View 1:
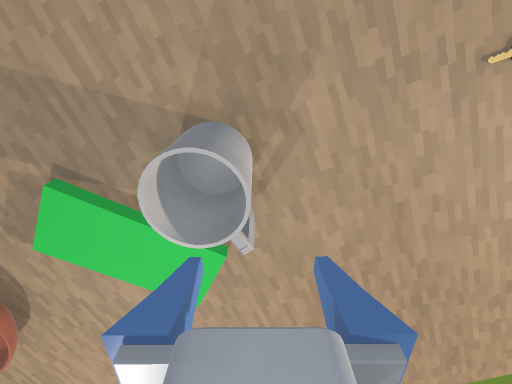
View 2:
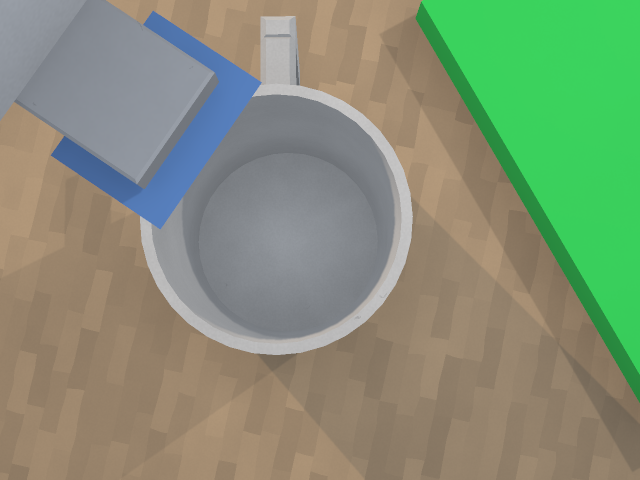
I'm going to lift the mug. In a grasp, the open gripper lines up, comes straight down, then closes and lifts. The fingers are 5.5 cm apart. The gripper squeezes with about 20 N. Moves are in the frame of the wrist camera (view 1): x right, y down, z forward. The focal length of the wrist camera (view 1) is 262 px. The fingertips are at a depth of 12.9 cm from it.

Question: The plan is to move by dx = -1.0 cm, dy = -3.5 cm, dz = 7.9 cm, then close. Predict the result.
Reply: It's held firmly, and lifts cleanly.
